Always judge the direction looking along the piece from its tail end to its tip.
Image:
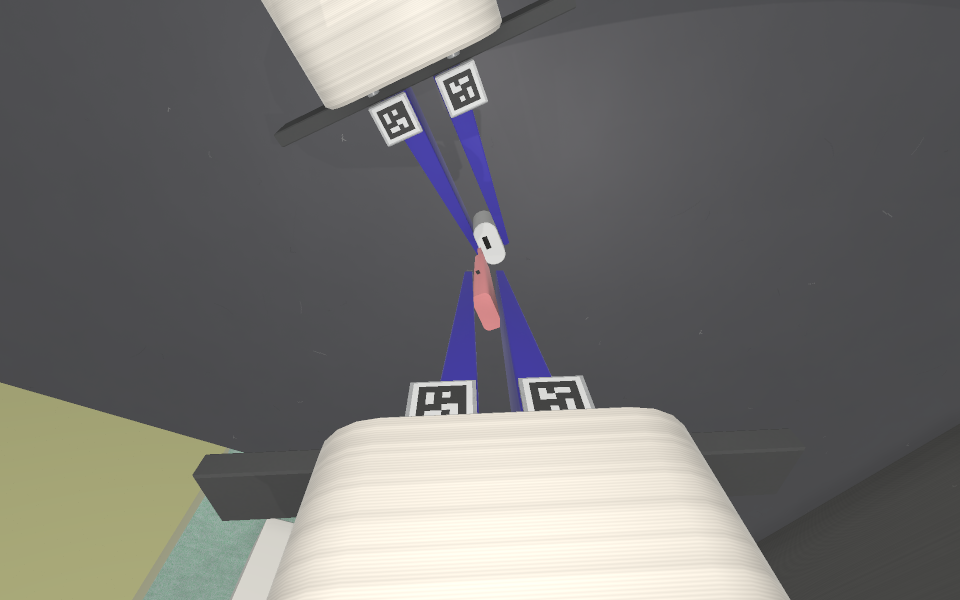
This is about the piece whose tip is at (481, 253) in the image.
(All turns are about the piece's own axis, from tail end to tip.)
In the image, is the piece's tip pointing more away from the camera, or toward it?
Away

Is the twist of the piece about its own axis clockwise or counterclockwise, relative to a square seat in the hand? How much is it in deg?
Counterclockwise, 20°
